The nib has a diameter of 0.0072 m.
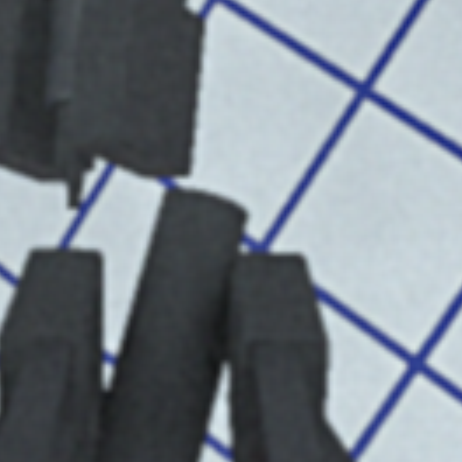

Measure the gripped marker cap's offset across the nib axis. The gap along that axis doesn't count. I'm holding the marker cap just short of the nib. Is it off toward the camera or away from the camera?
It's off toward the camera.
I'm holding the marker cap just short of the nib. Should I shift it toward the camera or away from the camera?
I should shift it away from the camera.
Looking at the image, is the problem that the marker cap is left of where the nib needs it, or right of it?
It's right of it.
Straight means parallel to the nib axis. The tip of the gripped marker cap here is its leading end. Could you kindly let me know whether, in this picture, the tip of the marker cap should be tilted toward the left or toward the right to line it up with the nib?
The tip should be tilted toward the left.
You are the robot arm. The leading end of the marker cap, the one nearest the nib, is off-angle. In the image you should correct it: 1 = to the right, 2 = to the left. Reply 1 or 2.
2
